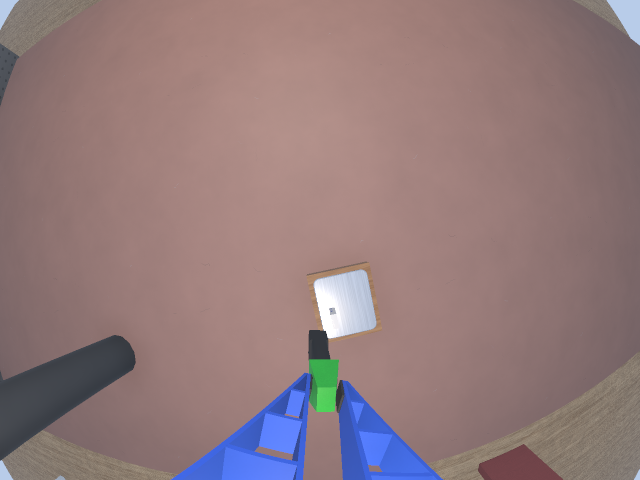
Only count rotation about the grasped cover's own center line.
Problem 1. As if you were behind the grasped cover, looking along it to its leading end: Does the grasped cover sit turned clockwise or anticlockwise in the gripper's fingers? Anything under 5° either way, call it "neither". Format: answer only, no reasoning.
Anticlockwise
